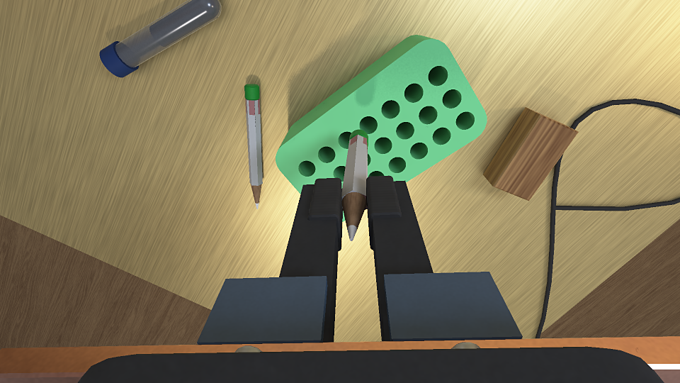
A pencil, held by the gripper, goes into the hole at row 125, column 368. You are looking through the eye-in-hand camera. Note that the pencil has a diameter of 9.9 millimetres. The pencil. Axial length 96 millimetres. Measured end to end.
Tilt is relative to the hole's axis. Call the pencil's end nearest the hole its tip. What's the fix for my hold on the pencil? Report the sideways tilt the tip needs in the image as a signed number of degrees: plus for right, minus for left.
-2°

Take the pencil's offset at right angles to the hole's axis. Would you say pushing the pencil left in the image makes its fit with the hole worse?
Yes

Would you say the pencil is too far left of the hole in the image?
Yes
